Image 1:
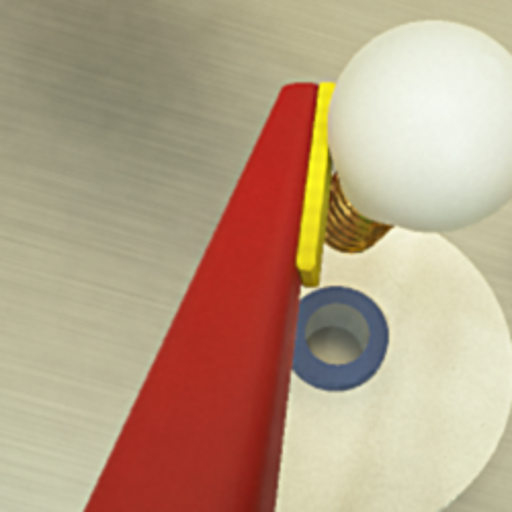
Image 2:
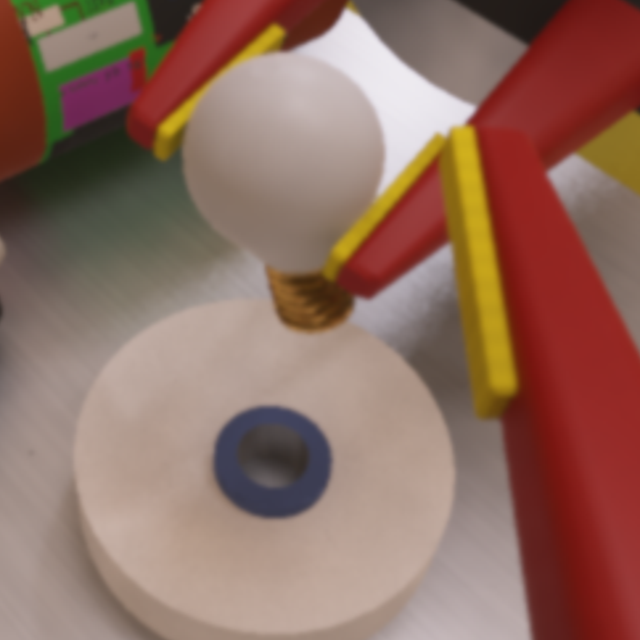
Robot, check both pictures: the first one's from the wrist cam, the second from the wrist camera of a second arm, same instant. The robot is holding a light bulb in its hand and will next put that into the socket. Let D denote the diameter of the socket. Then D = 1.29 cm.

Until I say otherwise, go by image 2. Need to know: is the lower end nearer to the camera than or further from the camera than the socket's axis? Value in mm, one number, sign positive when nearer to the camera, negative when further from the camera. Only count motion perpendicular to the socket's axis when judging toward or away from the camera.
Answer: 0.9
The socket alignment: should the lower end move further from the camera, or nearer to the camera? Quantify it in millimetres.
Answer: 0.9 mm further
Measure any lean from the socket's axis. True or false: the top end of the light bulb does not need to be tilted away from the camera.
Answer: True
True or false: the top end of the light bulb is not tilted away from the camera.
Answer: False
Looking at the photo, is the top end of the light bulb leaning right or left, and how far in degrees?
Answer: Left, 16°
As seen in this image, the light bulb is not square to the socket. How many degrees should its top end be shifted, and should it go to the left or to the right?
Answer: 16 degrees, to the right
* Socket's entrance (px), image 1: (337, 333)
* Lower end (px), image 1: (344, 220)
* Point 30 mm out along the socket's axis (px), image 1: (353, 265)
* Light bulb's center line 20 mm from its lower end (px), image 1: (405, 156)
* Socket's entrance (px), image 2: (273, 454)
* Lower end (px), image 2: (315, 308)
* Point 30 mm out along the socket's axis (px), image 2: (288, 359)
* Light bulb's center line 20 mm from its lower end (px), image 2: (292, 199)
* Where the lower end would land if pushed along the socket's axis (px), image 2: (288, 462)
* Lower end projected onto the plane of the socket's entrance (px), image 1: (322, 333)
